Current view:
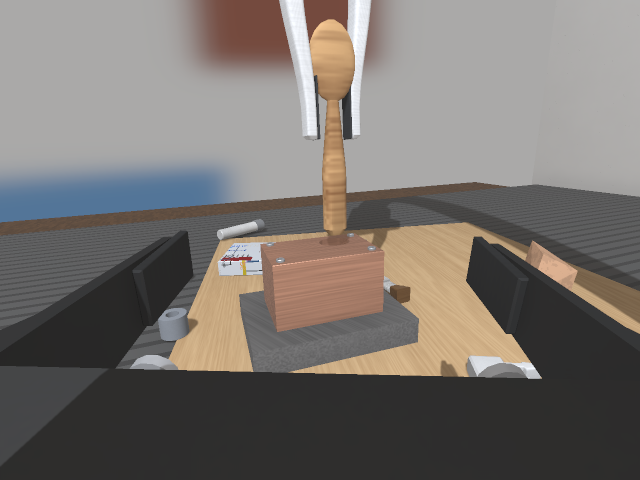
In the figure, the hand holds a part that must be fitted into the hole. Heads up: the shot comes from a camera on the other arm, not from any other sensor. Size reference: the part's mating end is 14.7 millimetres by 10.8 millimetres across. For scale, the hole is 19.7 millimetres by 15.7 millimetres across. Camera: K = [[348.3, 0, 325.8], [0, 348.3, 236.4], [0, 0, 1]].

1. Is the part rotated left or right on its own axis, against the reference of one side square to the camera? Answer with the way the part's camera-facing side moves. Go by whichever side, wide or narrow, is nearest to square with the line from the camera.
Right

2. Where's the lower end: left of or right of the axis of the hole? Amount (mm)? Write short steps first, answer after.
Lower end at (335, 233), hole at (334, 241)
Gap along the axis ≈ 5.7 mm
Pushed straight in, it lands at (335, 242)
Its miss has a component of 1.0 px right
Scale that way ≈ 1.57 px/mm
Offset = 1.0 / 1.57 = 0.6 mm
=> Right, 0.6 mm

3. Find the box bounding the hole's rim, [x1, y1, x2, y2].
[319, 238, 349, 245]

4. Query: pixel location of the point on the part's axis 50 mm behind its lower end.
(333, 152)

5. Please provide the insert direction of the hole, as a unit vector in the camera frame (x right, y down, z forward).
[0.02, 0.96, 0.27]

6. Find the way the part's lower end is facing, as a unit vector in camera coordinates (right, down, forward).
[0.02, 0.96, 0.27]

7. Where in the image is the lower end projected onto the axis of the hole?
(334, 233)
